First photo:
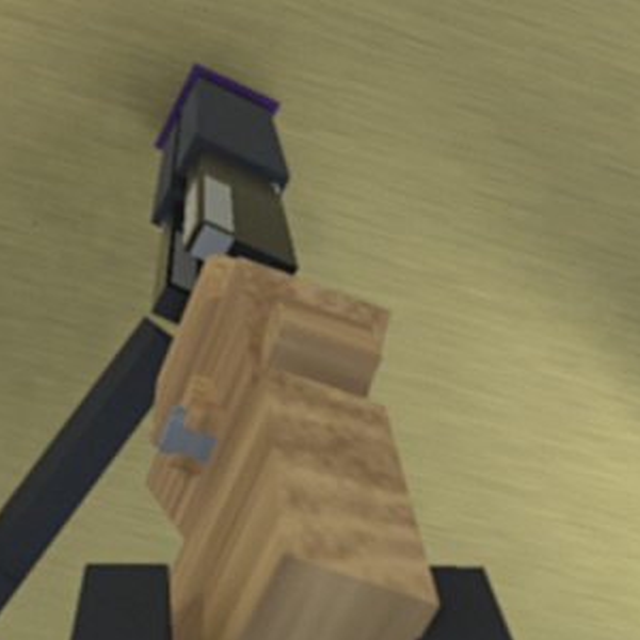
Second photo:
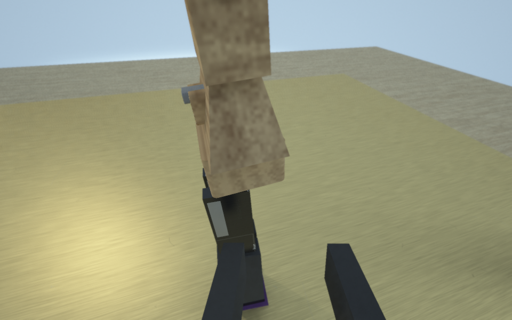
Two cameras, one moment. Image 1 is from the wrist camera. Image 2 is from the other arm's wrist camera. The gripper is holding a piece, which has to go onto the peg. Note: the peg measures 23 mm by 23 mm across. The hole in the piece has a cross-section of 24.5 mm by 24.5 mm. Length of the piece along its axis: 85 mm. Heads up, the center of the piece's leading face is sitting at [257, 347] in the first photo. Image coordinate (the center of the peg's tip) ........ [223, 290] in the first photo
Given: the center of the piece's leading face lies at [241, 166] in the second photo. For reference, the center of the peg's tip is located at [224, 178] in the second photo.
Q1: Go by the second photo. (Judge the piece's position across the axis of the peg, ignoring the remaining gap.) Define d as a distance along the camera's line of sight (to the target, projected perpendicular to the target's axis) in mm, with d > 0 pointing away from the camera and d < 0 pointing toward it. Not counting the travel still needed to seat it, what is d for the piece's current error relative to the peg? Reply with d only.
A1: -4
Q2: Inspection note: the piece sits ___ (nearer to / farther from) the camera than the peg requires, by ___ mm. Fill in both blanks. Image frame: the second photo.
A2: Nearer to, 4 mm
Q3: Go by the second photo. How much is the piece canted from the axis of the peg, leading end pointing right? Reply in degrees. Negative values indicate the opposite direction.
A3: +0.9
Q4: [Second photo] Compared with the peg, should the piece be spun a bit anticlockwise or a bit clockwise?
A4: clockwise
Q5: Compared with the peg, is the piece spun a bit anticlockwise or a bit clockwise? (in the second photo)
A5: anticlockwise
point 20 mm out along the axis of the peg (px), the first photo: [225, 335]
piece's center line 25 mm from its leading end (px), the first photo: [263, 414]
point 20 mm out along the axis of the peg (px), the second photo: [218, 147]
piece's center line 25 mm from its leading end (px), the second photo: [235, 120]
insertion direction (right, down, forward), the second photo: [0.05, 0.77, 0.63]
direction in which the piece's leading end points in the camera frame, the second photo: [0.07, 0.77, 0.63]
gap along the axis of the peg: 10 mm
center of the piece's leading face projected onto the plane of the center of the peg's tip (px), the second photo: [243, 181]
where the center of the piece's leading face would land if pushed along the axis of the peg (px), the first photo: [255, 324]
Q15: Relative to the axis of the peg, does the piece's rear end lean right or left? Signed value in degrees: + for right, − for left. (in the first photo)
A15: -0.8
